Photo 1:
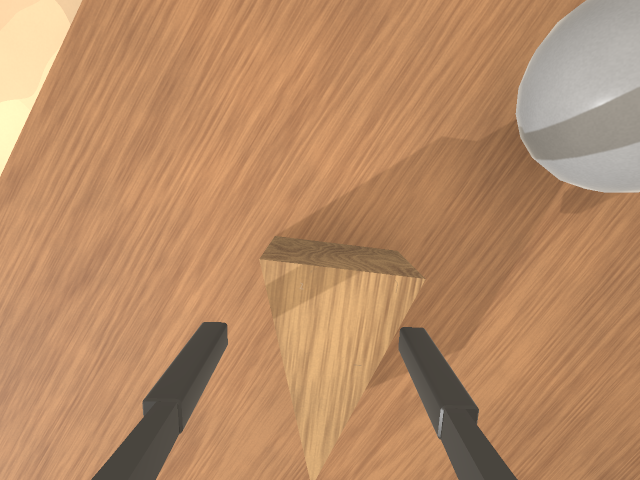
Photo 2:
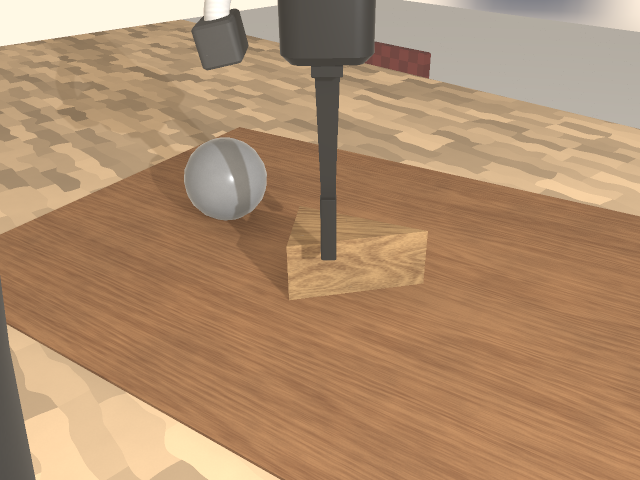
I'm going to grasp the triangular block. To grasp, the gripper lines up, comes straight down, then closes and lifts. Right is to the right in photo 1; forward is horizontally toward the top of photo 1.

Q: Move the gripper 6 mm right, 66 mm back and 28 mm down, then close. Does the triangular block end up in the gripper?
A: Yes

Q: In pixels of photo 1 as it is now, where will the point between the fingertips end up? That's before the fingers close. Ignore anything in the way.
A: (327, 436)

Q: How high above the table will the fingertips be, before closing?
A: 15 mm

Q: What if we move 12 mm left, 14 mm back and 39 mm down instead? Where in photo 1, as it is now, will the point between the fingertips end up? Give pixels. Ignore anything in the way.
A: (288, 323)

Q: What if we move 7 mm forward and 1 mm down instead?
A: (313, 317)

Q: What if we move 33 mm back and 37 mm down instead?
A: (314, 363)

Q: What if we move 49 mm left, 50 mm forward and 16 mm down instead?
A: (180, 189)

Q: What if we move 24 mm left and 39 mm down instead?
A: (263, 296)

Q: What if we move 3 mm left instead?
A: (305, 336)
